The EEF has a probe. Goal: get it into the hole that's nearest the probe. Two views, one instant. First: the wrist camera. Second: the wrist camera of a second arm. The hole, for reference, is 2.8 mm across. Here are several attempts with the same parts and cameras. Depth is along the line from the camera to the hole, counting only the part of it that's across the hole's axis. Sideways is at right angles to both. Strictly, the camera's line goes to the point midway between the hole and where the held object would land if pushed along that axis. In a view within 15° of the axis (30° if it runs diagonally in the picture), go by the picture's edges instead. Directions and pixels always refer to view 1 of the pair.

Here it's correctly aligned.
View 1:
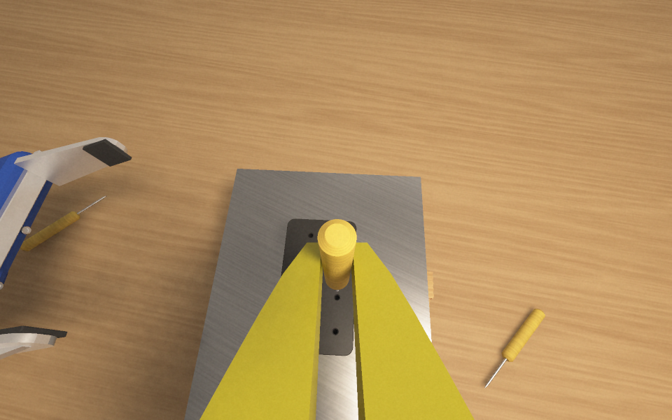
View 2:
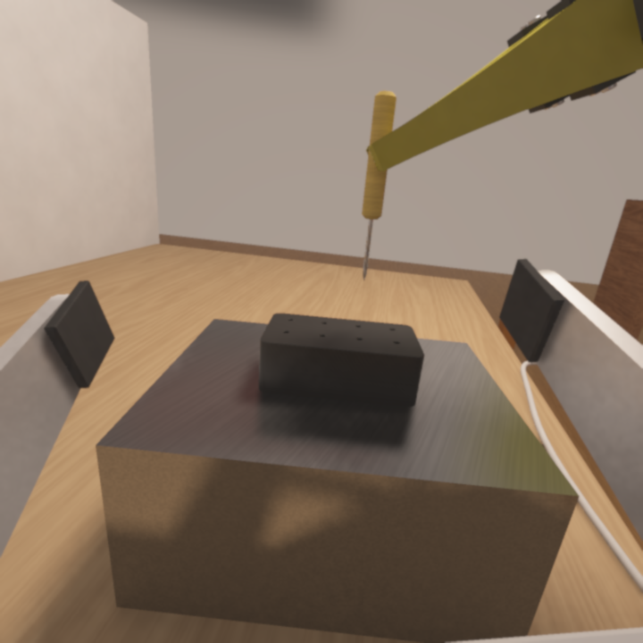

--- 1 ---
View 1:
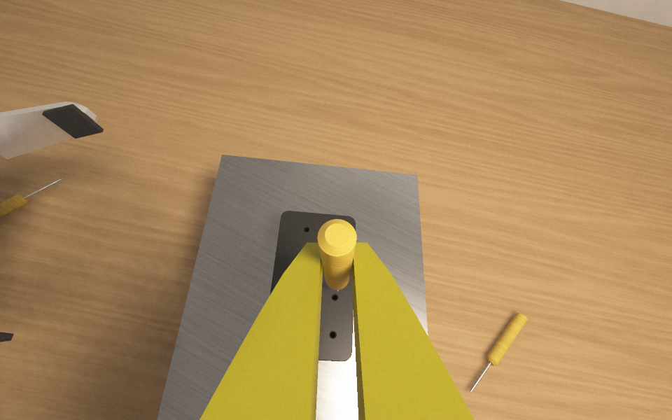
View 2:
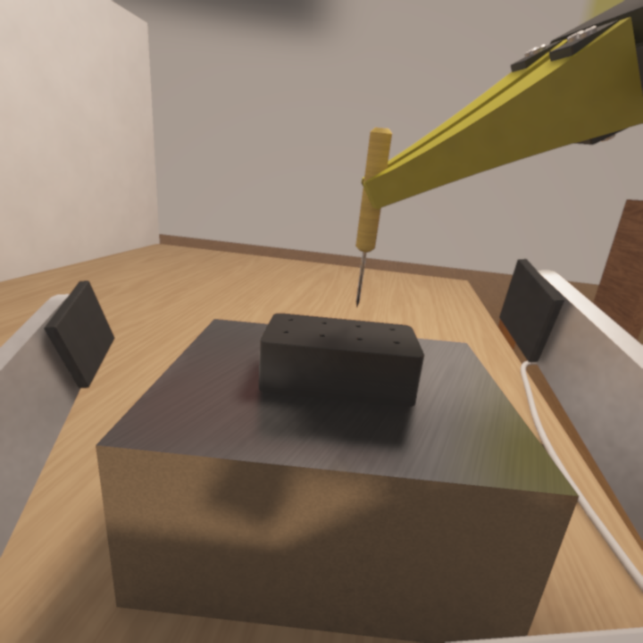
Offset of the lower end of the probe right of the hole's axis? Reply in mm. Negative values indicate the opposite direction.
0.0
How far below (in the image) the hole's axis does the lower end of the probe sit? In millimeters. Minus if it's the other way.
-2.0
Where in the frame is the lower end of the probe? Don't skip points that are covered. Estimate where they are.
(337, 290)
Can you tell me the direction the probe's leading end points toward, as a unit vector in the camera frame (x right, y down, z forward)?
[0.00, 0.40, 0.92]
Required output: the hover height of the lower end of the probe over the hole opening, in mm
10.6 mm

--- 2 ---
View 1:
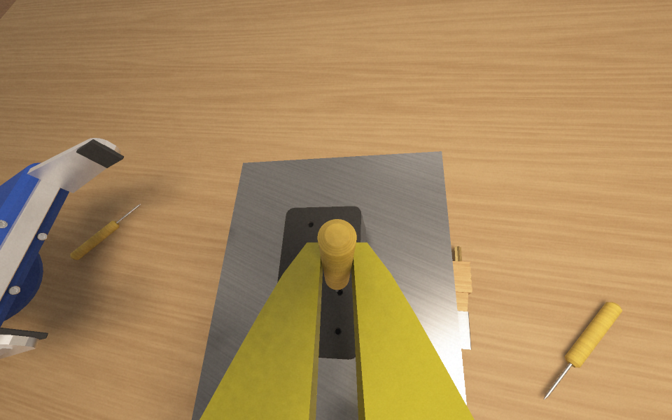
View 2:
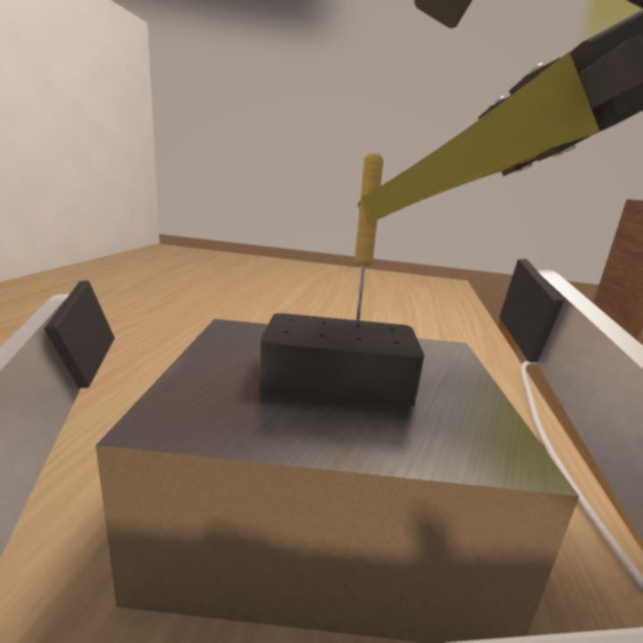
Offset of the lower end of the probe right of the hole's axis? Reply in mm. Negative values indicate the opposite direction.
-1.0
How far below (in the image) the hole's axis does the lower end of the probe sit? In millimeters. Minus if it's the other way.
-0.8
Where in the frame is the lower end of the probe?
(337, 290)
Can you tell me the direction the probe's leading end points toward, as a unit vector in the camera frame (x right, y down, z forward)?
[0.00, 0.40, 0.92]
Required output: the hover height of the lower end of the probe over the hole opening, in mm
1.3 mm

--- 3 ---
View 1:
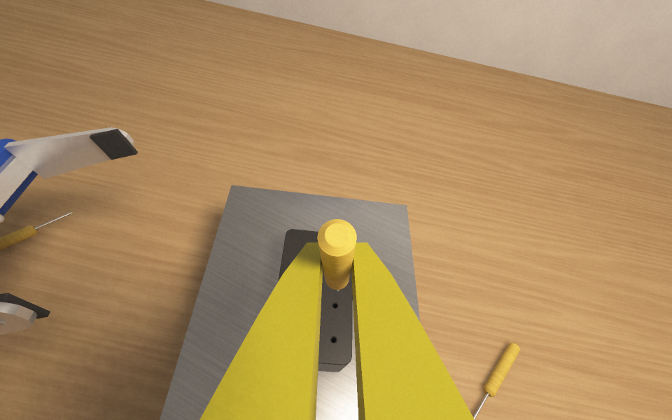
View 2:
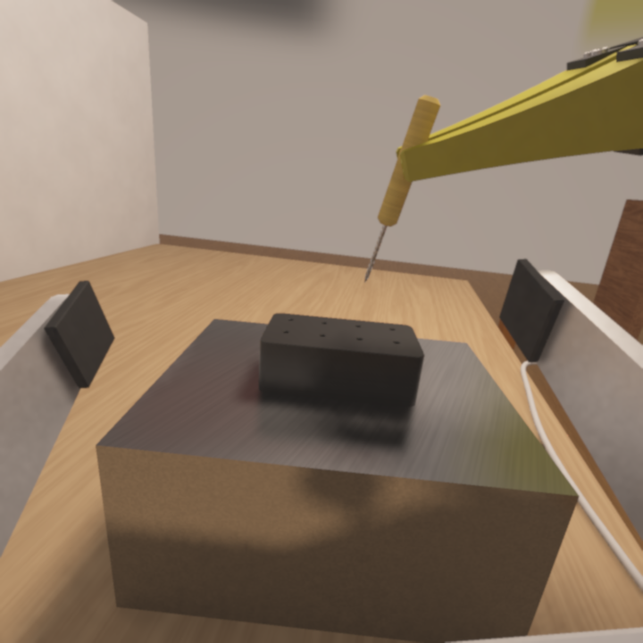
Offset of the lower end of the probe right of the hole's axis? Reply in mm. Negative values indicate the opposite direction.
-2.1
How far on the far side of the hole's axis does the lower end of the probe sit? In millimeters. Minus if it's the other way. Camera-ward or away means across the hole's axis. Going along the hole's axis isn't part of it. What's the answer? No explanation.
-1.2
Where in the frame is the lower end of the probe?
(337, 290)
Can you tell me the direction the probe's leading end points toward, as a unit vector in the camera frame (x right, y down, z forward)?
[0.00, 0.40, 0.92]
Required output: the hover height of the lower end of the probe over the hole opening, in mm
25.7 mm

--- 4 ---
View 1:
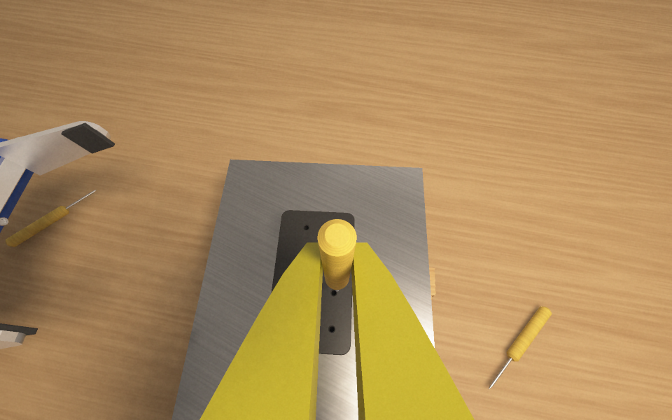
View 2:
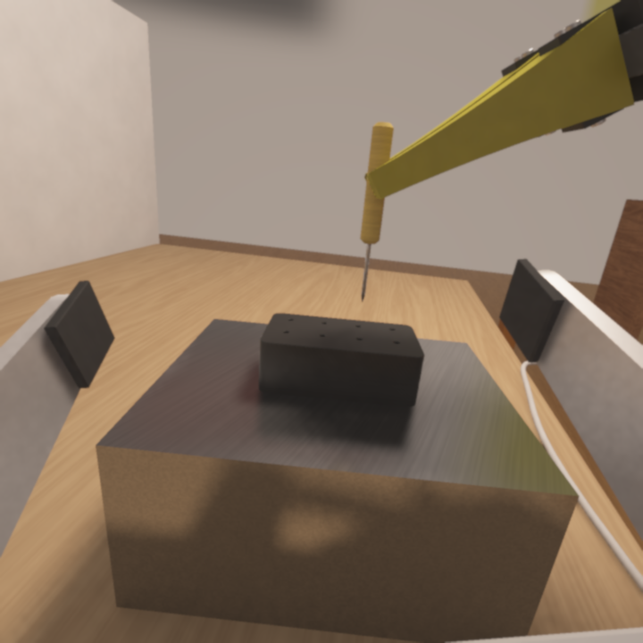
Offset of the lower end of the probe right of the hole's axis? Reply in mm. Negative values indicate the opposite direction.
+1.9
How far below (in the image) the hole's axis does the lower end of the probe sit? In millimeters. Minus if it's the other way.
+0.8
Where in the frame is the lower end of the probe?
(337, 290)
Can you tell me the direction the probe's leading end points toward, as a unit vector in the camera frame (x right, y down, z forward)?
[0.00, 0.40, 0.92]
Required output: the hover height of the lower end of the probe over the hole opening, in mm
13.5 mm

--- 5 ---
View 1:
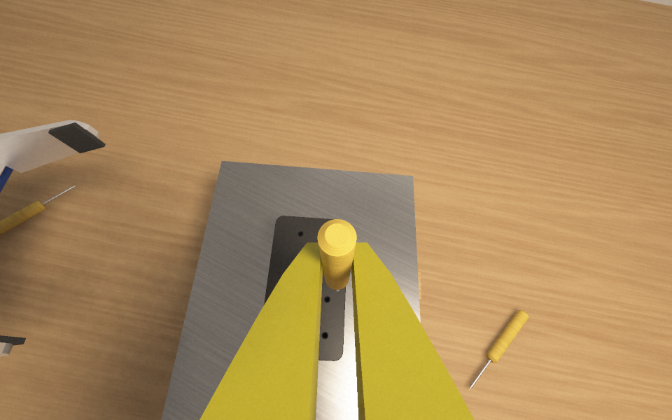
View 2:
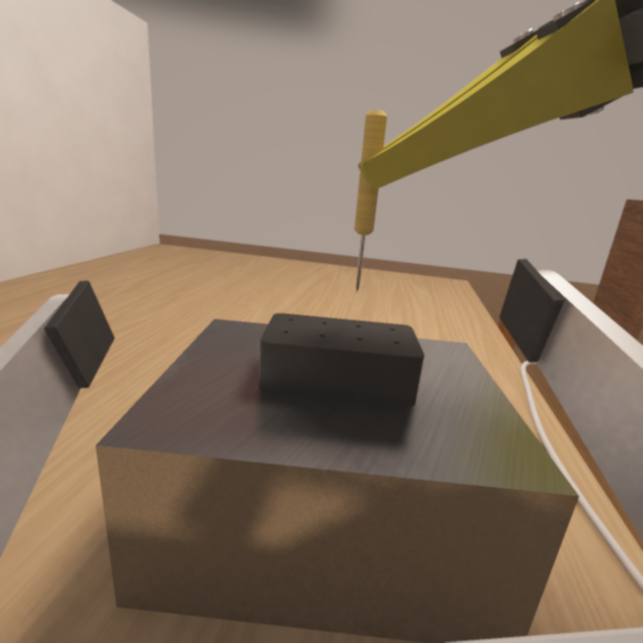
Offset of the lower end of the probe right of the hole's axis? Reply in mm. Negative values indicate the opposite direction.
+4.5
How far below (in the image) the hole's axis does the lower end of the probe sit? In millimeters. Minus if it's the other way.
-2.4
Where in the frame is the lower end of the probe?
(337, 290)
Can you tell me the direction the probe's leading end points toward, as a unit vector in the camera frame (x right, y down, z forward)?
[0.00, 0.40, 0.92]
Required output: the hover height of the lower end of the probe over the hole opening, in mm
18.1 mm
